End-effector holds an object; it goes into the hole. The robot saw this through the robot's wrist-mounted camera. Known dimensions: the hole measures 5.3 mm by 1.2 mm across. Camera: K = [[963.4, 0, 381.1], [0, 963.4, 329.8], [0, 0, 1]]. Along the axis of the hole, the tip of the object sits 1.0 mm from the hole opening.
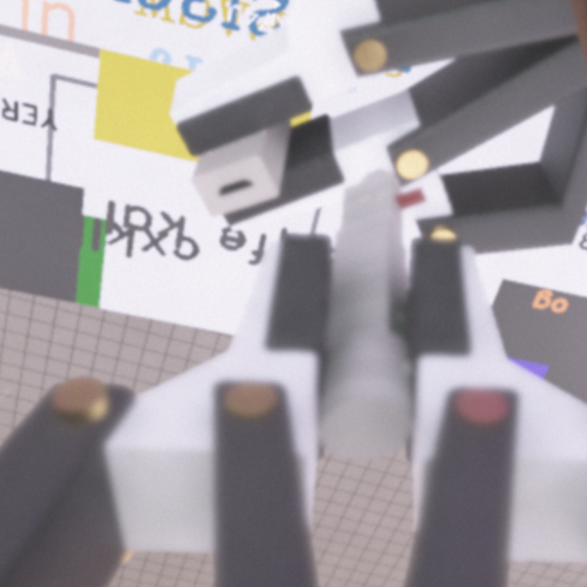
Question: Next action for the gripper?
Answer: Roll the object 3 deg clockwise, as seen from its tail end. Shift the object 19.6 mm left and 6.8 mm farther from the camera. Then slide it straight in.
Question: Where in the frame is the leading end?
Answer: (373, 171)
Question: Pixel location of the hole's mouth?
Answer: (234, 187)
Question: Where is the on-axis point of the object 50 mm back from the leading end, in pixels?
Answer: (366, 401)
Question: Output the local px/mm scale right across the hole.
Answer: 6.9
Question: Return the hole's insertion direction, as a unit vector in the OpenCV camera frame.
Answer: [0.01, -0.61, 0.79]
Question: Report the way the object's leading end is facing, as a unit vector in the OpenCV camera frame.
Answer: [0.01, -0.61, 0.79]
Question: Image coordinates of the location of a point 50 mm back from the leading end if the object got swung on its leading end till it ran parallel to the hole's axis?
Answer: (366, 403)
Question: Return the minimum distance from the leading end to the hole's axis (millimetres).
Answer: 20.8 mm
